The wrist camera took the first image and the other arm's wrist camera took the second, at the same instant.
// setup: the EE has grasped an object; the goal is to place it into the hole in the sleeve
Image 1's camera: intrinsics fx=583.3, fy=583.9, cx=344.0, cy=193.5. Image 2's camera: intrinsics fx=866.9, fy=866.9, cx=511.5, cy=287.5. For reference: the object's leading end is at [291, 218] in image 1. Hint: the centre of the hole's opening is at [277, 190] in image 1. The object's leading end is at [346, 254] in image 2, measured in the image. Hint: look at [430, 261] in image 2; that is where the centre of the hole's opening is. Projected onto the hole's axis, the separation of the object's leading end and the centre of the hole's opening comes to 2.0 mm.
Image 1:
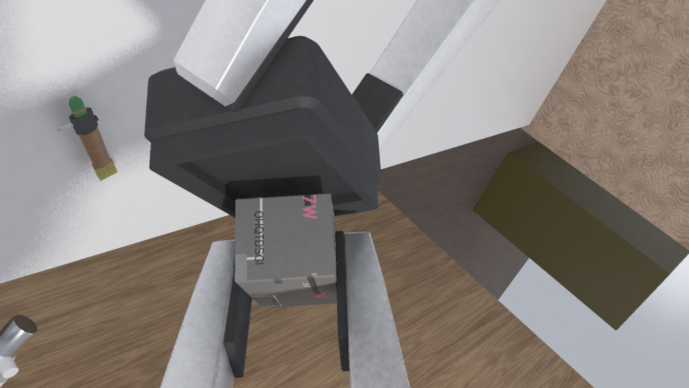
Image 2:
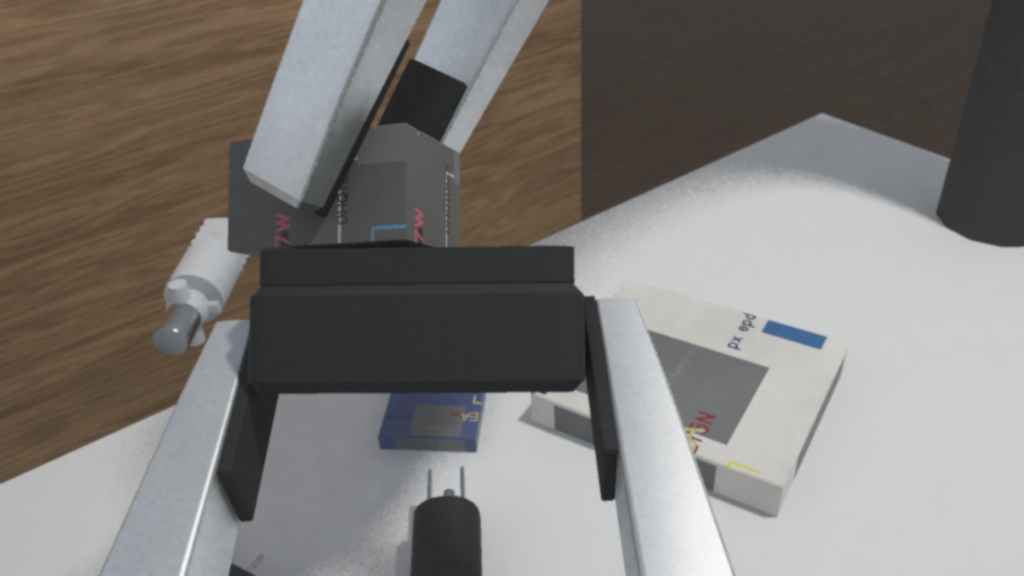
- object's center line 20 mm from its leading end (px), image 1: [293, 290]
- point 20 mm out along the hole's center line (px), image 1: [278, 268]
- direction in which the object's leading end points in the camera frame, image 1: [-0.06, -0.94, 0.35]
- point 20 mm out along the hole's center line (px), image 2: [431, 156]
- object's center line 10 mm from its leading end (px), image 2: [347, 202]
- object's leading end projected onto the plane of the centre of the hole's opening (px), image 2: [346, 264]
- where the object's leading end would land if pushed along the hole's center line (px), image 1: [291, 211]

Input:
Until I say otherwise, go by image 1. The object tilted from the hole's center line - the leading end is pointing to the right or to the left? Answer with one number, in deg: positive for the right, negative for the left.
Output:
0

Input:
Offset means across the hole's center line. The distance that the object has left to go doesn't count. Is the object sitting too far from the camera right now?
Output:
Yes

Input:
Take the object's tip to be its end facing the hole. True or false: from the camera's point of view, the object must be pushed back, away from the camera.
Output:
False

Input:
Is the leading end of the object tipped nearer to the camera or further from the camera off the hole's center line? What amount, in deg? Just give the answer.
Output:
0°

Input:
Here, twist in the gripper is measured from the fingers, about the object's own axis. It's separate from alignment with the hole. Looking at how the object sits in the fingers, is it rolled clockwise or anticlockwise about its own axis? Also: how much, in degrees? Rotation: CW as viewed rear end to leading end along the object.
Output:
0°

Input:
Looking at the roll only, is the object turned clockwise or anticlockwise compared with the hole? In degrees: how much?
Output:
clockwise, 17°

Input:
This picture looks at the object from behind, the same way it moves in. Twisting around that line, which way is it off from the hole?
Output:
Clockwise.

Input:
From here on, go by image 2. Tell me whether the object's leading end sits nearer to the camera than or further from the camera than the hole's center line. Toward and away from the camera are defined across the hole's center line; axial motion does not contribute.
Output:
further

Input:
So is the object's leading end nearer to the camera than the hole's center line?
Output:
no

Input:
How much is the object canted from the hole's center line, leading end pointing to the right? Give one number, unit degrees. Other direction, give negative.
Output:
0
